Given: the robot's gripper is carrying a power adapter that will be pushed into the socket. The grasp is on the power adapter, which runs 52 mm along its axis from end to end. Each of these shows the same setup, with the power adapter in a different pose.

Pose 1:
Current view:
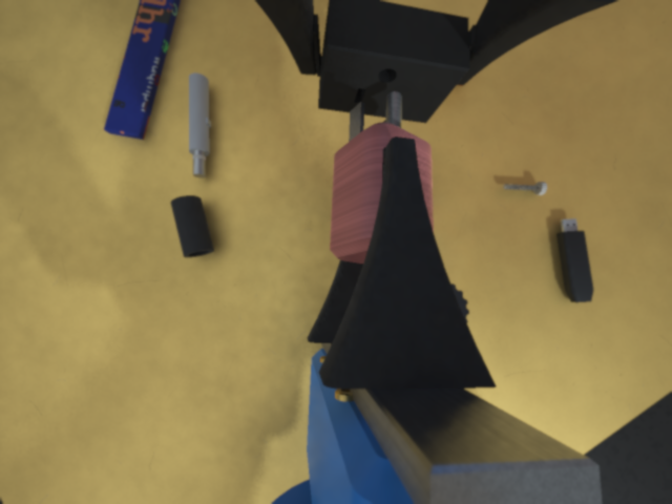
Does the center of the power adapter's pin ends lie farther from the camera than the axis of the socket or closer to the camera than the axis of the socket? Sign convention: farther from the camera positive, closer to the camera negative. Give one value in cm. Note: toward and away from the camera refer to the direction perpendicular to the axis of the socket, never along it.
0.04

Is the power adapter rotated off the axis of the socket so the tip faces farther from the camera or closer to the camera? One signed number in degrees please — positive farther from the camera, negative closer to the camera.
3

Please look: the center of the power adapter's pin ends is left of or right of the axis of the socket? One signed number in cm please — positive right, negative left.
0.00

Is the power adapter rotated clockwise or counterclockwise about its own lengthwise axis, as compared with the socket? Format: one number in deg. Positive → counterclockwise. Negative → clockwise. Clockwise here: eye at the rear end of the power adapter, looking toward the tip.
-24
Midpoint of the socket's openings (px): [381, 88]
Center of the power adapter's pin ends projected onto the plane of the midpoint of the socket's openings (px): [381, 89]

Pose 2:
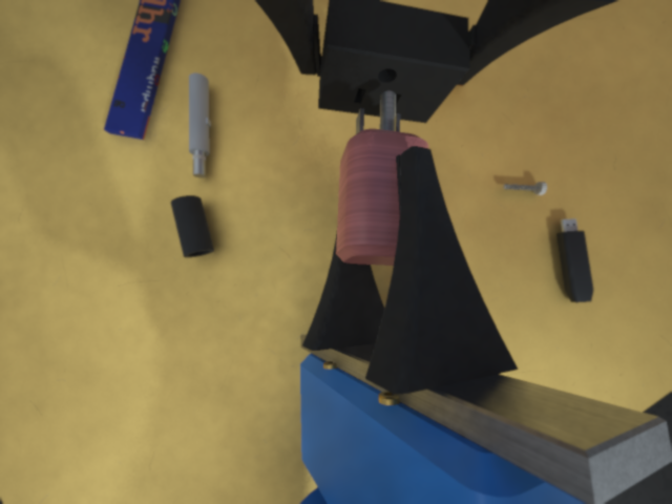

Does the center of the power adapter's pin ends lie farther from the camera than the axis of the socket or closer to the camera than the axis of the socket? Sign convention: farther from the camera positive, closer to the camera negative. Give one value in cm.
0.01

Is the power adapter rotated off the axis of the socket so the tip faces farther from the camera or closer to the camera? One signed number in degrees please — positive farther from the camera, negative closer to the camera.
0

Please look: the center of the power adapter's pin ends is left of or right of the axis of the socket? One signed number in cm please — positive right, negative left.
0.03

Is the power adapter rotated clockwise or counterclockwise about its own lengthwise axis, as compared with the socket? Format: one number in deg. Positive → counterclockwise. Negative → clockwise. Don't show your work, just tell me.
0
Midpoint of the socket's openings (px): [381, 88]
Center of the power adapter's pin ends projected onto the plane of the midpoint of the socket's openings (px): [382, 88]

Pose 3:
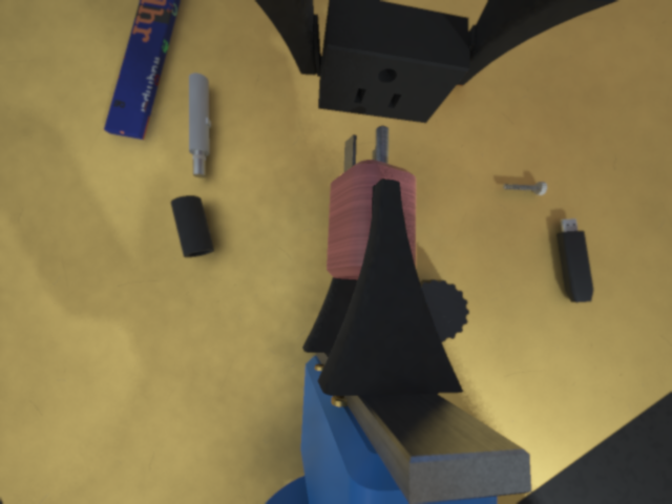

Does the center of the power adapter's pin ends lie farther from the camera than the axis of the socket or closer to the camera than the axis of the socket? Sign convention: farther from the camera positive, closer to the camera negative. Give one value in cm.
1.02

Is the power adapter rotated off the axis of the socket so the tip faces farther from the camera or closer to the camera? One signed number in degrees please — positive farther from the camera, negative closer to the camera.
0

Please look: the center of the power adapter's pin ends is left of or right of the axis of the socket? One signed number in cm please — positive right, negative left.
-0.28

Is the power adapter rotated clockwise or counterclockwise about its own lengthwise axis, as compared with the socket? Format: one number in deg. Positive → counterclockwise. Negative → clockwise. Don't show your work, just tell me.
-19
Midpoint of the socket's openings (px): [381, 88]
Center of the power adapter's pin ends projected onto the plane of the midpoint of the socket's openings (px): [373, 108]

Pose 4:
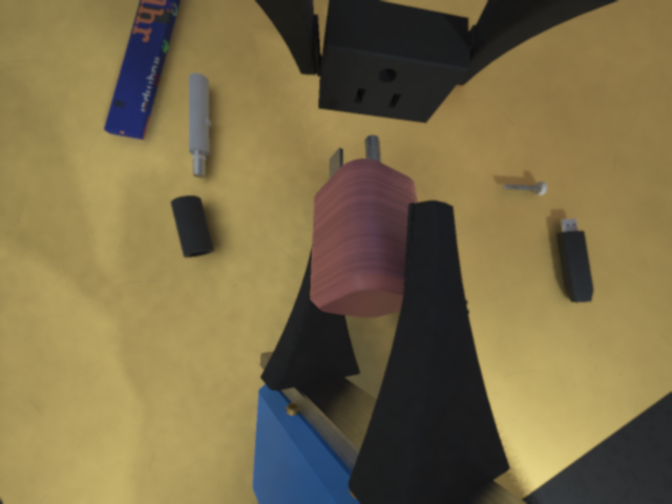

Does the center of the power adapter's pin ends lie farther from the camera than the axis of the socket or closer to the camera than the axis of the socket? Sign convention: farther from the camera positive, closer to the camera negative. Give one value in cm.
0.05

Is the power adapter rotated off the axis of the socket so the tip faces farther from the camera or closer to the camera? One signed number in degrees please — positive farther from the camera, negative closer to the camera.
17

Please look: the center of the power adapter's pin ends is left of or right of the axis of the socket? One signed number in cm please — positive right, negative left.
-0.65

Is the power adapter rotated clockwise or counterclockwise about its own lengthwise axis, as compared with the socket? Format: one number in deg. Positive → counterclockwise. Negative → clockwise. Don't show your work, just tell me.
-24
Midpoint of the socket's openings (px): [381, 88]
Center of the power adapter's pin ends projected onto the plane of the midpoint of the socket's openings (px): [362, 90]

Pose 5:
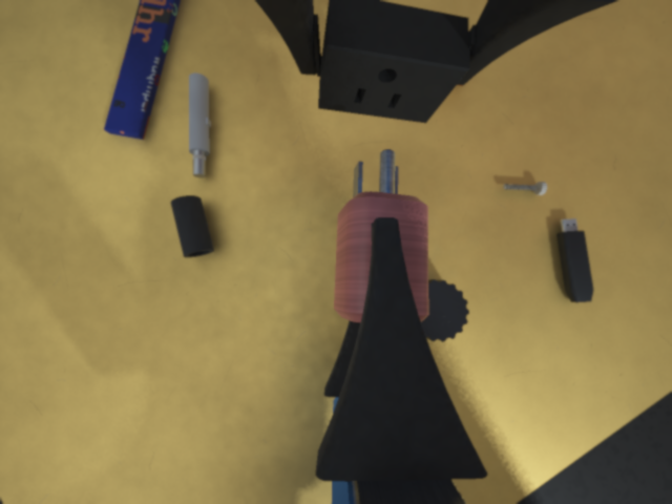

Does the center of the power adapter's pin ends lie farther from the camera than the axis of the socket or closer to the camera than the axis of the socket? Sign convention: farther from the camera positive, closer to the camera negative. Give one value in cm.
0.25

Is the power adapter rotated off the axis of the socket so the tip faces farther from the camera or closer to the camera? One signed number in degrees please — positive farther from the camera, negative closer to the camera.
0

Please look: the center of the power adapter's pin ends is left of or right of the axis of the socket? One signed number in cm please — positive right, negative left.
0.02

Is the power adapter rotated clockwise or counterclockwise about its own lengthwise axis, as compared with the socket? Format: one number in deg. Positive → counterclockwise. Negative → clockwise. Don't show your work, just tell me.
-3
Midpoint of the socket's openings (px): [381, 88]
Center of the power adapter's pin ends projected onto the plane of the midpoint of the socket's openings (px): [382, 93]

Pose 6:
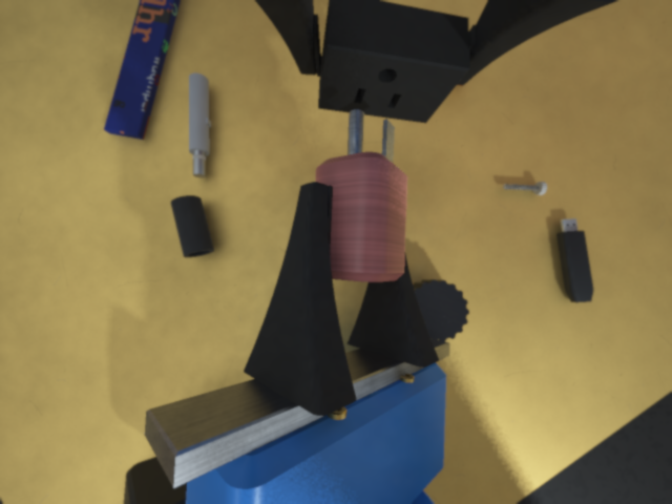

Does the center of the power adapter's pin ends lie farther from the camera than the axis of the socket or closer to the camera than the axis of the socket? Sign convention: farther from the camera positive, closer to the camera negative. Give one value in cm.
-0.14

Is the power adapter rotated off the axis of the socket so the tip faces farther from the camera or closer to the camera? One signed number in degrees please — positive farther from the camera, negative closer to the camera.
-6

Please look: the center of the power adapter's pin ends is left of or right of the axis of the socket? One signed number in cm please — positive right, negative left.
-0.53

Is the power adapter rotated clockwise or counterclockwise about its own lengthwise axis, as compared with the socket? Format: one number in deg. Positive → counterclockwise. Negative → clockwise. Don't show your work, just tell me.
41
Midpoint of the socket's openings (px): [381, 88]
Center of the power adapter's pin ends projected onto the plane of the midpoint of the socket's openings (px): [366, 86]

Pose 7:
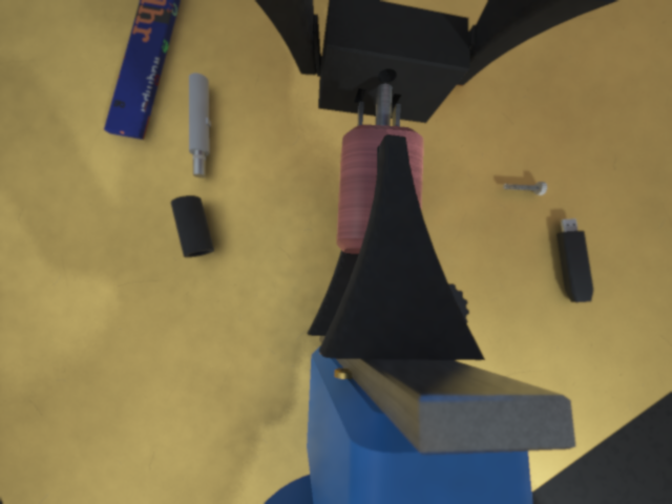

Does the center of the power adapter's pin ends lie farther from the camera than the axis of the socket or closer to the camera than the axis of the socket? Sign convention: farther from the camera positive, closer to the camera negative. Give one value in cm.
0.03

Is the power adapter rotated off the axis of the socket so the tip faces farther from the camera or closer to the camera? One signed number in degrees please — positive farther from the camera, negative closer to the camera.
-4

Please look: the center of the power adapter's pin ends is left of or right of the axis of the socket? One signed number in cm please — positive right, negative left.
-0.01

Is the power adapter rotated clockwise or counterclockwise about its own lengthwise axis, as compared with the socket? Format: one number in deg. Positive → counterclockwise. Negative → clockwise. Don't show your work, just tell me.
7
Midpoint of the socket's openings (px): [381, 88]
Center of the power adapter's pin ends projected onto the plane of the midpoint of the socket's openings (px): [381, 89]

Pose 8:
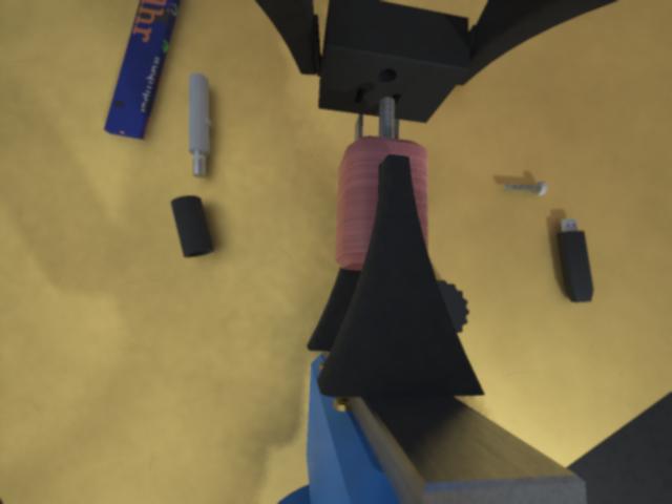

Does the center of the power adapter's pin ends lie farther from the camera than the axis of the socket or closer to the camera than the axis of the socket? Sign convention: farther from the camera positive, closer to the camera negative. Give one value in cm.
0.00

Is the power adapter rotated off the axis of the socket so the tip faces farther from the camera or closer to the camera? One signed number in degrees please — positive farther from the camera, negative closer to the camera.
0

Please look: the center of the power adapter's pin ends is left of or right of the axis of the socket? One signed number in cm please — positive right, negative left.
0.00

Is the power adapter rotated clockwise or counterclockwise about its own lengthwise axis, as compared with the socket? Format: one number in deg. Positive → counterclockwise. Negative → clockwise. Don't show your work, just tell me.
0
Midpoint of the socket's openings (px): [381, 88]
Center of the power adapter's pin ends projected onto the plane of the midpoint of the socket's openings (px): [381, 88]
